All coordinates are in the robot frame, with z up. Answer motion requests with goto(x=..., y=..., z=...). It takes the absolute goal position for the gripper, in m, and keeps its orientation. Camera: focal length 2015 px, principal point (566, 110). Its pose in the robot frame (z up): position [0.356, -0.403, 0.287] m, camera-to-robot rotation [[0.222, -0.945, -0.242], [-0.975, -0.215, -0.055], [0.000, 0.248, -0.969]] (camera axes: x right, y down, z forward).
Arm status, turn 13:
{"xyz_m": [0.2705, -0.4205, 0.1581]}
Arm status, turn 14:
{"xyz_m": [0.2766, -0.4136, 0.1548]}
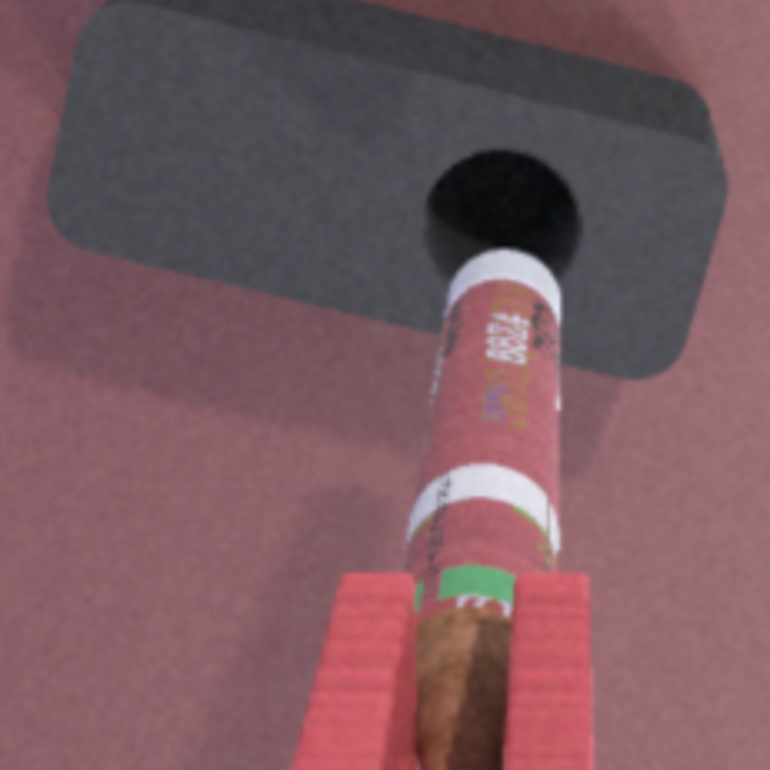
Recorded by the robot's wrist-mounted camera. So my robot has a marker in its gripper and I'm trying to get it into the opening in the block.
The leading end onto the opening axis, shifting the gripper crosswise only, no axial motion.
goto(x=0.2761, y=-0.4122, z=0.1548)

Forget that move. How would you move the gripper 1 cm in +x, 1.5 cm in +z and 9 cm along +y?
goto(x=0.2866, y=-0.3236, z=0.1698)

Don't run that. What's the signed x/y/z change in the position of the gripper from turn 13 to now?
[0.0061, 0.0069, -0.0033]
